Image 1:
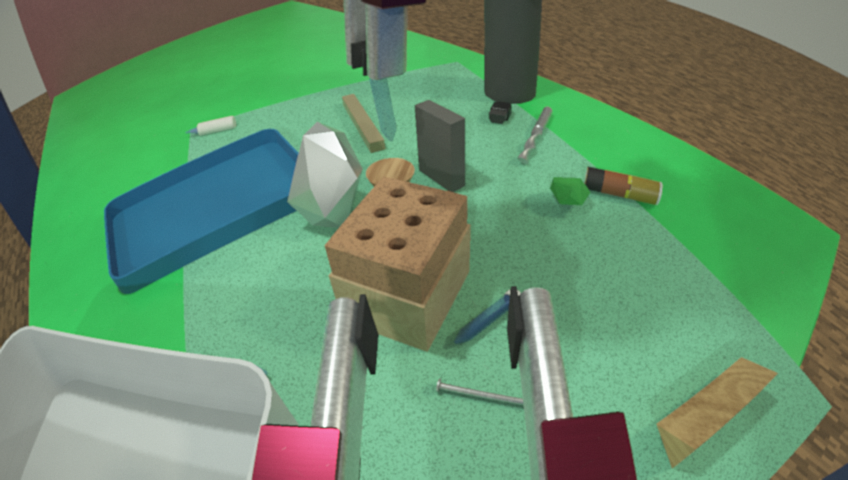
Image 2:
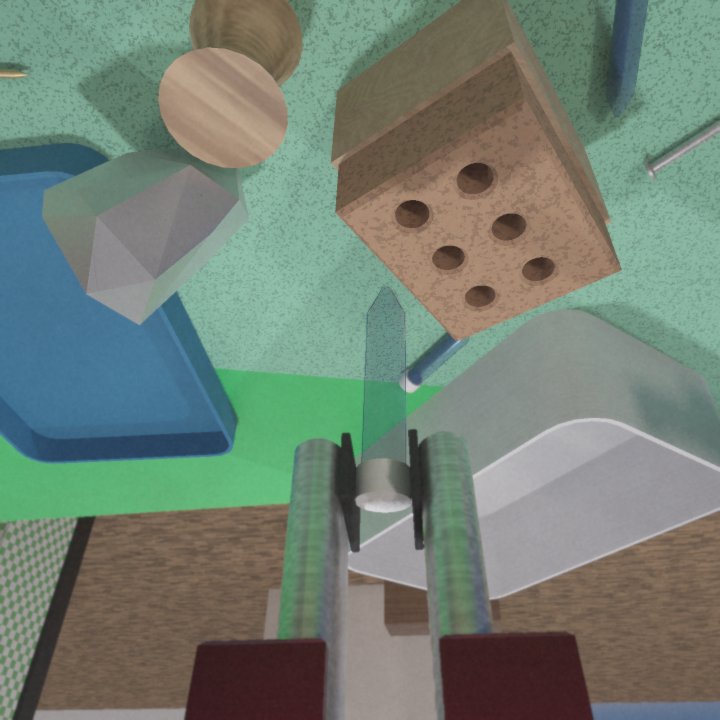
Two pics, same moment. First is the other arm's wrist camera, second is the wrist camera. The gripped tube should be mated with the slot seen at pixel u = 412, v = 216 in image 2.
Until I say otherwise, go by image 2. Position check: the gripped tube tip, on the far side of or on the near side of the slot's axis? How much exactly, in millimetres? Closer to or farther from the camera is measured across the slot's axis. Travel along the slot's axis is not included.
near side, 3 mm
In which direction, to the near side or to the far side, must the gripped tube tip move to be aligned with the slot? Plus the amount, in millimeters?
far side, 3 mm
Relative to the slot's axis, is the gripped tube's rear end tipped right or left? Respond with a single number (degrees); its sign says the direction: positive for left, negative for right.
1
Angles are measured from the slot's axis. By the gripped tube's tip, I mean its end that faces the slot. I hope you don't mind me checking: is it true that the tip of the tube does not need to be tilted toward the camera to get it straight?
Yes
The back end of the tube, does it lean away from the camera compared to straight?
Yes
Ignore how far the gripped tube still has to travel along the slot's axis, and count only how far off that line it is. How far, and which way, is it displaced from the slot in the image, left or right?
7 mm left
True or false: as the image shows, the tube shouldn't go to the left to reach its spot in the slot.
True
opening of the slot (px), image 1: (397, 191)
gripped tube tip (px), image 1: (391, 140)
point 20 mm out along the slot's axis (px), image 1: (394, 165)
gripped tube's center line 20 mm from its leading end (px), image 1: (385, 111)
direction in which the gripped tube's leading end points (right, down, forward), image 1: [0.14, 0.70, 0.70]
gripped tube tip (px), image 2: (386, 288)
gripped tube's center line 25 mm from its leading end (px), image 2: (385, 372)
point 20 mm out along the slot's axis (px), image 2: (414, 264)
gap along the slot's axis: 32 mm
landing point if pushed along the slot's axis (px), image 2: (385, 209)
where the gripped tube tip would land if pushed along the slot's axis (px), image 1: (396, 184)
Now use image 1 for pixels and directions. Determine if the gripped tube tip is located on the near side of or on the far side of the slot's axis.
far side
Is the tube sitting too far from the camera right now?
Yes
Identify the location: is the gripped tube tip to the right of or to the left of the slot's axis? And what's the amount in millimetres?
left, 1 mm
